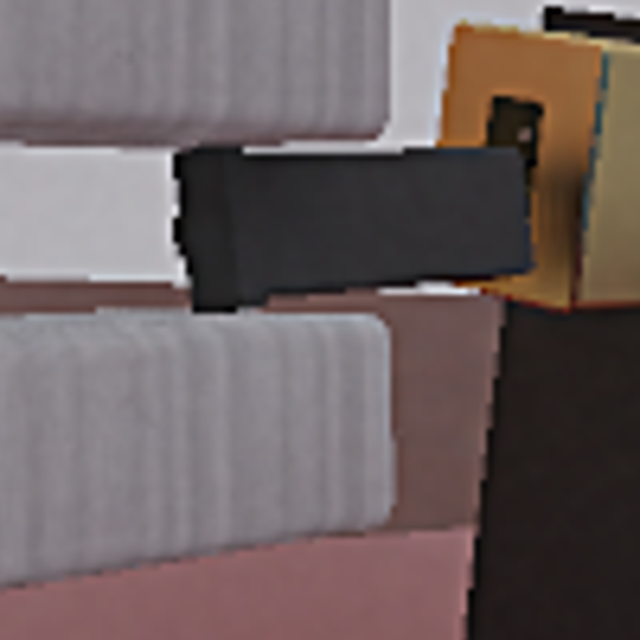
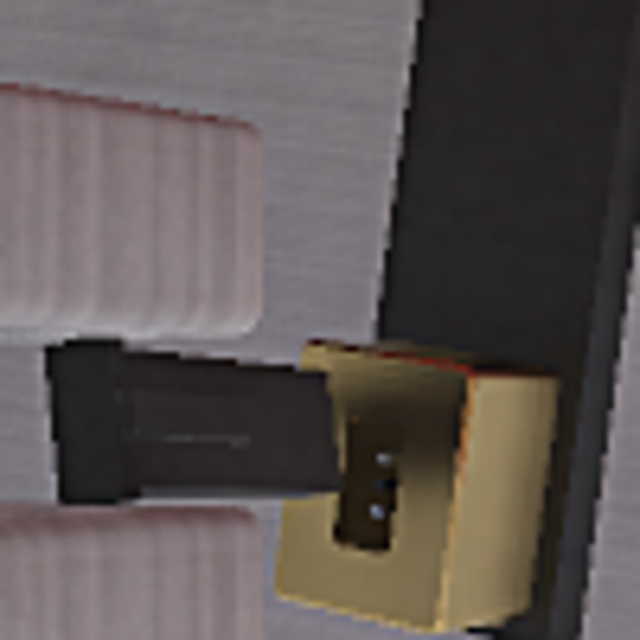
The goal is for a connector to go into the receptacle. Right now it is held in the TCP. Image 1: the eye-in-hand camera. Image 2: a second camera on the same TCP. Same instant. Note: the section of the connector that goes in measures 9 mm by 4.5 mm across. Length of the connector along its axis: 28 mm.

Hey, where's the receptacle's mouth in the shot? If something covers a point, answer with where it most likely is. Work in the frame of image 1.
x=509, y=163

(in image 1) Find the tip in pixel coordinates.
x=507, y=213

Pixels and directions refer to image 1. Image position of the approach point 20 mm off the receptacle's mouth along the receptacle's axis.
x=317, y=153

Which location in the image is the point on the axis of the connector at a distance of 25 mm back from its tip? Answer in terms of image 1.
x=240, y=227

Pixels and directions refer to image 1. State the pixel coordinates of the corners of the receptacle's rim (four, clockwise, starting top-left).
x=491, y=93, x=544, y=102, x=527, y=233, x=474, y=222

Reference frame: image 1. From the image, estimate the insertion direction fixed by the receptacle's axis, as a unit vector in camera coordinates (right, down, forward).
[0.54, -0.01, 0.84]

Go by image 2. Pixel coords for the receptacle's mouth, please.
x=368, y=485

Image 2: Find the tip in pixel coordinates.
x=311, y=435

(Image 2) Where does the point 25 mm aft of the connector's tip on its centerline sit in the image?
x=109, y=423

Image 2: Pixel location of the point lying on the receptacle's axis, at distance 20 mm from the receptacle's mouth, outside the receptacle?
x=206, y=496

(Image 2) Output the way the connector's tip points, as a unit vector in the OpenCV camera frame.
[0.38, 0.01, 0.92]

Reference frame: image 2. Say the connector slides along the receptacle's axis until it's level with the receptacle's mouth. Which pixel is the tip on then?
x=337, y=434

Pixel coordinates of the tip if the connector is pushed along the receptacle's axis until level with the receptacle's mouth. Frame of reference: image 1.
x=537, y=214

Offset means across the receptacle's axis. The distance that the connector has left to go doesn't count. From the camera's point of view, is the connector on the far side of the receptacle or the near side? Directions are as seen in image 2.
The far side

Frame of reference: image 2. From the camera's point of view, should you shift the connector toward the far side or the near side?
The near side

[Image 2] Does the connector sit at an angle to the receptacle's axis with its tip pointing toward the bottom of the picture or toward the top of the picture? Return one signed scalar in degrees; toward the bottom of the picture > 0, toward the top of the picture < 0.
2.6

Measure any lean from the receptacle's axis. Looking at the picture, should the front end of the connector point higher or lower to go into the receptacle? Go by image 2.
higher

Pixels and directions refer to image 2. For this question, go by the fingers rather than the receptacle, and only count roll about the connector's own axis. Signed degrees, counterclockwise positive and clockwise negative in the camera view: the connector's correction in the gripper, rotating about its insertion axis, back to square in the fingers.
-9.0°

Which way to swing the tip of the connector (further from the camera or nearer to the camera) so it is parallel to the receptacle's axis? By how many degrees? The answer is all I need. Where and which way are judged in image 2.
nearer, 3.2 degrees

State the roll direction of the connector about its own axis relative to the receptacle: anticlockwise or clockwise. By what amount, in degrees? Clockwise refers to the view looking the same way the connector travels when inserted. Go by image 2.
anticlockwise, 18.2 degrees

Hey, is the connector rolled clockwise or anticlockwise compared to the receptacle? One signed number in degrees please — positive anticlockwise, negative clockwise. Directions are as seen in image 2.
18.2

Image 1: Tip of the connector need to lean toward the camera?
No

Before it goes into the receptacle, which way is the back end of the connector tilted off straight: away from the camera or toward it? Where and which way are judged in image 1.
The back end is tilted 3.0° away from the camera.

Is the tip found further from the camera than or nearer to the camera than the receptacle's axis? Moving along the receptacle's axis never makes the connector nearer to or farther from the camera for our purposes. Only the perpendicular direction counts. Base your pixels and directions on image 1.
nearer
